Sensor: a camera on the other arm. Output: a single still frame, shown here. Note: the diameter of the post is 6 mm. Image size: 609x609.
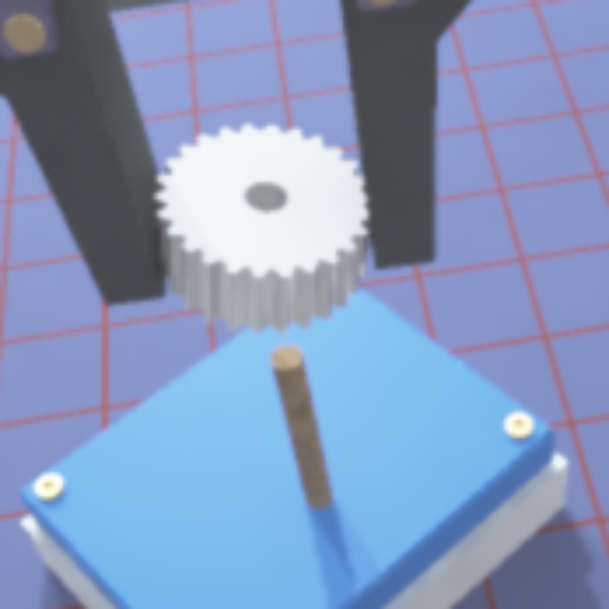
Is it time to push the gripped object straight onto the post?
No. Tilt the gripped object's upper end 11° to the left and 3° further from the camera, pivoting on its bottom. Then slide it straight on.
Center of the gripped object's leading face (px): [263, 256]
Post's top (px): [286, 356]
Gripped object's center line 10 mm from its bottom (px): [265, 210]
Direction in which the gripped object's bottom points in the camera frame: [-0.12, 0.57, 0.81]
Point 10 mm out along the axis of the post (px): [277, 318]
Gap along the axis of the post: 24.7 mm
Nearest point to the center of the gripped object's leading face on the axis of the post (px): [263, 255]
